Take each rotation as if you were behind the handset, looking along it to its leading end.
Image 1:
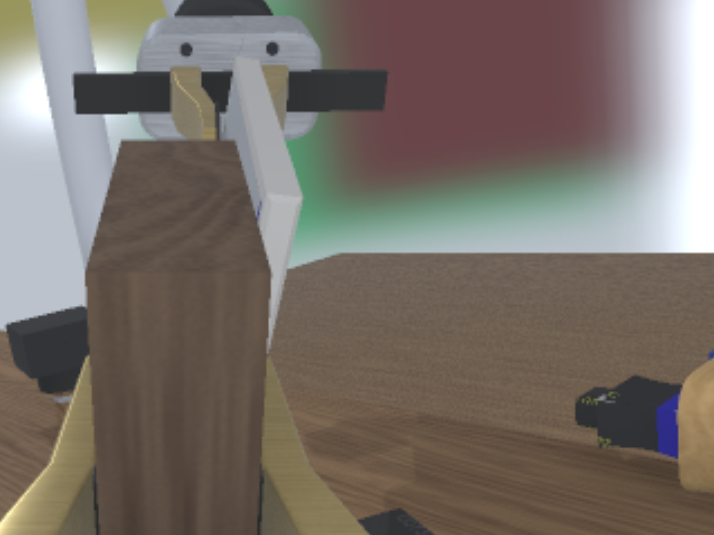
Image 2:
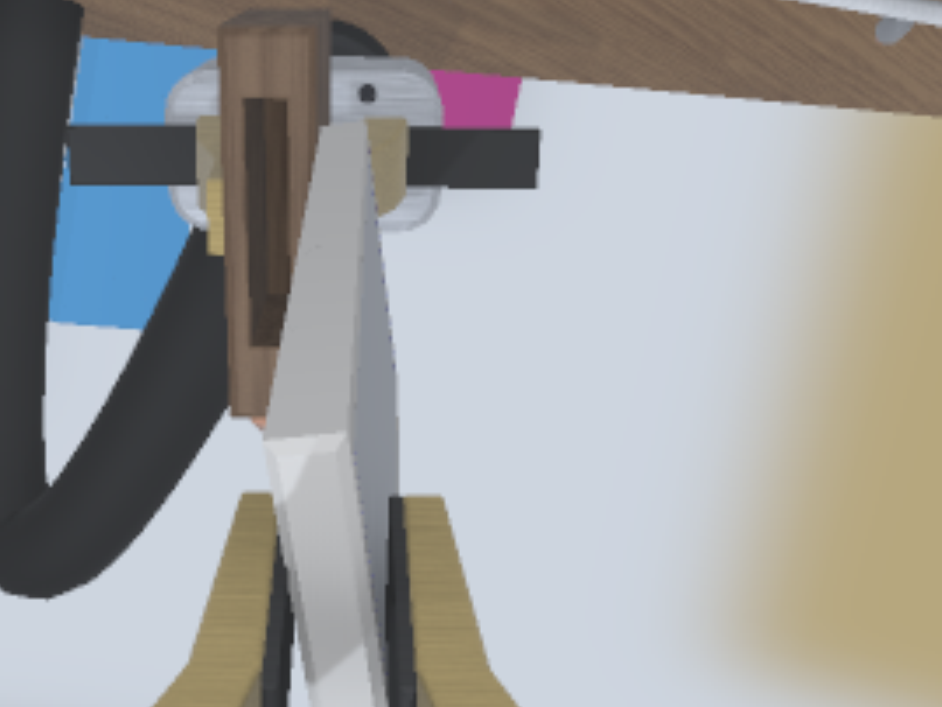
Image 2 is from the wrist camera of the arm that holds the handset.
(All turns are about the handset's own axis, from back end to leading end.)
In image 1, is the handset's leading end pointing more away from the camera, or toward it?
Toward

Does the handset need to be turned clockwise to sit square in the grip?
Yes
